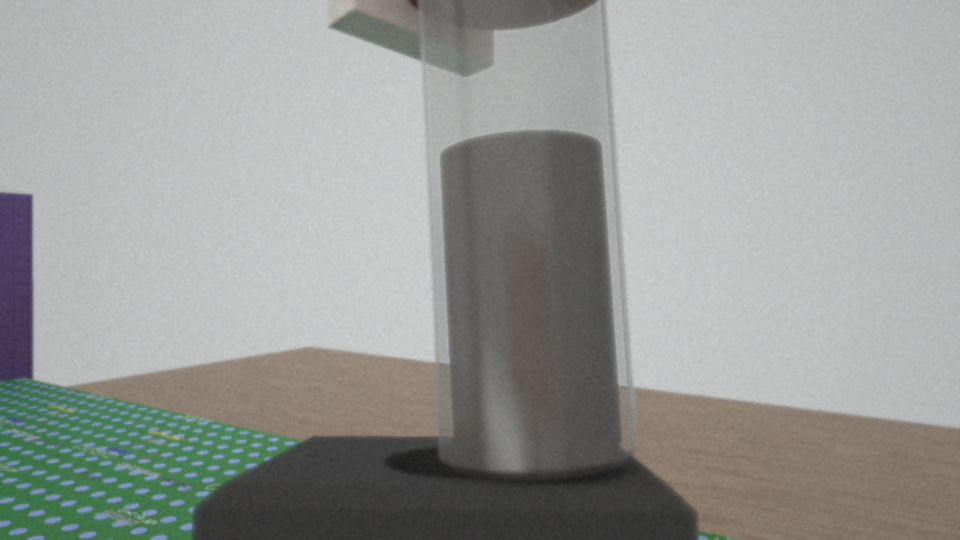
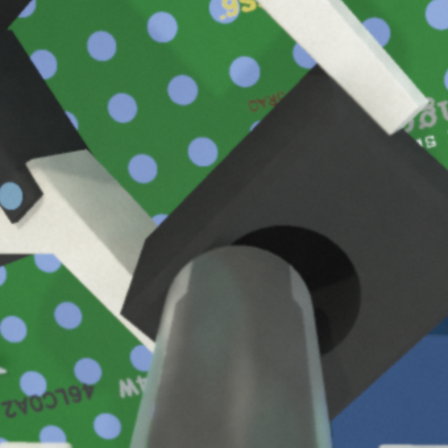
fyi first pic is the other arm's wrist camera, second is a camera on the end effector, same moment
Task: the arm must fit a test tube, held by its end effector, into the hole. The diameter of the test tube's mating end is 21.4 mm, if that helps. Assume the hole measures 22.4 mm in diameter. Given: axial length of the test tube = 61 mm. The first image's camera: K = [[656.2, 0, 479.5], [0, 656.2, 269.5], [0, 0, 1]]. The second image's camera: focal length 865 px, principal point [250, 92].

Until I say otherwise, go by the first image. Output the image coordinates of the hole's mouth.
[482, 459]
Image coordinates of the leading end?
[537, 458]
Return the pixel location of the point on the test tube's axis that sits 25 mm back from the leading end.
[524, 231]
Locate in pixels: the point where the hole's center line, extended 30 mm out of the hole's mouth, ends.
[483, 201]
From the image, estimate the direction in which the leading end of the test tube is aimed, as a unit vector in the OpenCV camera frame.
[0.05, 1.00, -0.08]
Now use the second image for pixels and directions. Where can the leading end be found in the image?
[238, 312]
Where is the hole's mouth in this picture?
[283, 296]
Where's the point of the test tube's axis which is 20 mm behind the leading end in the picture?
[235, 385]
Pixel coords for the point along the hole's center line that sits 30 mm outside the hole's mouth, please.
[286, 426]
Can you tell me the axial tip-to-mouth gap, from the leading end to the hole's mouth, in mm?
0.7
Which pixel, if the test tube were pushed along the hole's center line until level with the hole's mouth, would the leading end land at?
[239, 310]
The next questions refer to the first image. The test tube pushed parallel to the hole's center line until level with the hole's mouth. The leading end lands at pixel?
[538, 465]
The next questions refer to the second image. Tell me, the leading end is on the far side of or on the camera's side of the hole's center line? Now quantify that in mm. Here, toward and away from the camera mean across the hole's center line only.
2.4 mm to the far side
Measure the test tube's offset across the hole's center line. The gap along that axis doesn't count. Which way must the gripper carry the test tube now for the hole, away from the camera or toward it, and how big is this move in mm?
Toward the camera, 2.4 mm.
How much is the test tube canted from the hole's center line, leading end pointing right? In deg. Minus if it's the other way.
-1
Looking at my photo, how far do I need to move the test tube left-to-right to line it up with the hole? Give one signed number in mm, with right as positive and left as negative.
+6.5 mm
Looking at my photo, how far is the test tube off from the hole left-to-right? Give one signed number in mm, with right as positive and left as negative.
-6.5 mm
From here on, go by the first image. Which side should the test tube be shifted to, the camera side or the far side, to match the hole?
The far side, 3.1 mm.
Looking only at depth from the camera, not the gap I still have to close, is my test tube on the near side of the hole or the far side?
It's on the near side.
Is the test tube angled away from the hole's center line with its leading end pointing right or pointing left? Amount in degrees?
3 degrees right
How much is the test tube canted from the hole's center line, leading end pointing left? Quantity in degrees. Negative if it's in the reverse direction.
-3
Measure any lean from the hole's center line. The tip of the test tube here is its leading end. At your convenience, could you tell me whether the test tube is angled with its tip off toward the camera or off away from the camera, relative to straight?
Away
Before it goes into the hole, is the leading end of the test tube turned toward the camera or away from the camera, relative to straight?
away
